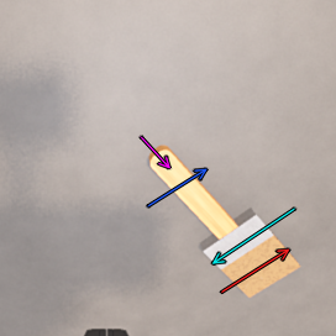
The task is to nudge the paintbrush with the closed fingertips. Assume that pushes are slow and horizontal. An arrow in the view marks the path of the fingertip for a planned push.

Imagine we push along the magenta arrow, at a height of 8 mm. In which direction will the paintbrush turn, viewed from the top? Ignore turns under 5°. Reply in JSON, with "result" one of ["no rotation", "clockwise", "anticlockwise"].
{"result": "no rotation"}
